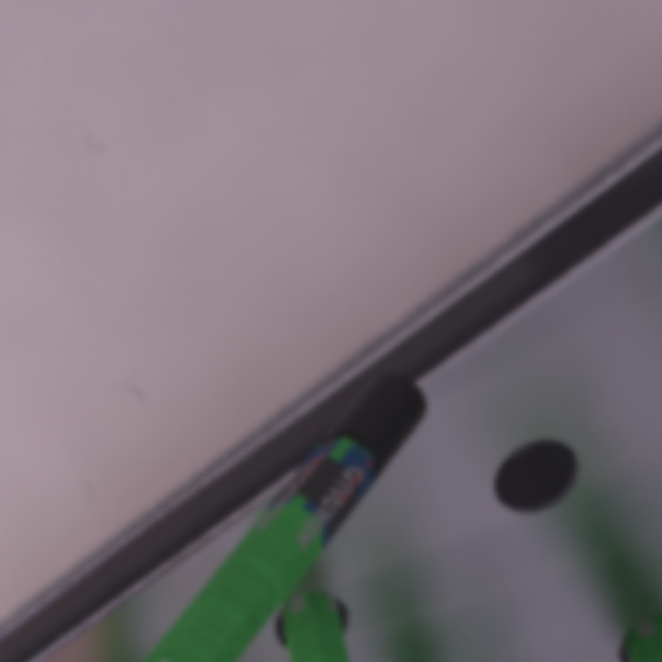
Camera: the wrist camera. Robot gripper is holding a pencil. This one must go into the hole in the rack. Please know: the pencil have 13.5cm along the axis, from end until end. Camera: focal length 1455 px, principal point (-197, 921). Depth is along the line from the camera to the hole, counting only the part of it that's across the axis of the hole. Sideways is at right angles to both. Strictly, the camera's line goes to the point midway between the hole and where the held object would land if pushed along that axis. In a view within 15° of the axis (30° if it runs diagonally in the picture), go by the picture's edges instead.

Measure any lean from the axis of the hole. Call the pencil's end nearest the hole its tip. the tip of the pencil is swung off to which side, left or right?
right

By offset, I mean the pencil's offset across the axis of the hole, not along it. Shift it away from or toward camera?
Away

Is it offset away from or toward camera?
Toward
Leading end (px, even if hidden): (398, 398)
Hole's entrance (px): (536, 477)
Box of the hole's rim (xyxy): [494, 439, 579, 513]
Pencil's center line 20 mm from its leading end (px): (317, 500)
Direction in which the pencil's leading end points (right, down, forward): [0.60, -0.70, 0.38]
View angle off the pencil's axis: 40 degrees
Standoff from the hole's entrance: 3.5 mm
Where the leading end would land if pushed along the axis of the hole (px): (394, 386)
